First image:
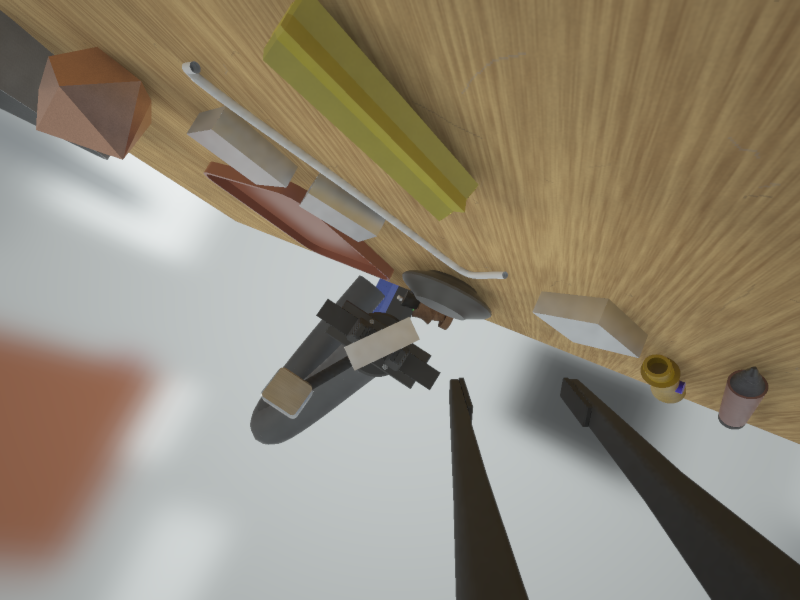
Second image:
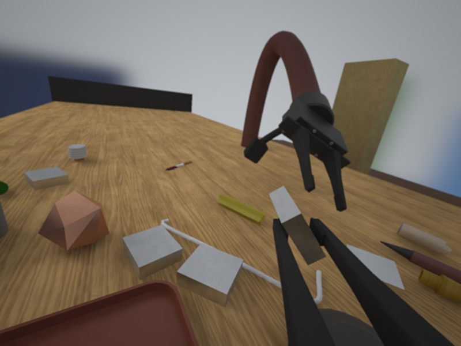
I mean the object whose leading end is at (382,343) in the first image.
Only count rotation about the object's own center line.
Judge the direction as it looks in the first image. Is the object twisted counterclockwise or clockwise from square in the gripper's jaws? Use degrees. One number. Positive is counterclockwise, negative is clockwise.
-32

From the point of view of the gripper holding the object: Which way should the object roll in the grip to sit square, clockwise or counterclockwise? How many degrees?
clockwise, 32 deg

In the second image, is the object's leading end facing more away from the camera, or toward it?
away

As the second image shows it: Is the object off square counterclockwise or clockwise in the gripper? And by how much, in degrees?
counterclockwise, 32 deg

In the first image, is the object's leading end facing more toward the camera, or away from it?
toward

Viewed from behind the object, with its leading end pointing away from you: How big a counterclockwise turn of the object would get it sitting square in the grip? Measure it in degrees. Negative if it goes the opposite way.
-32
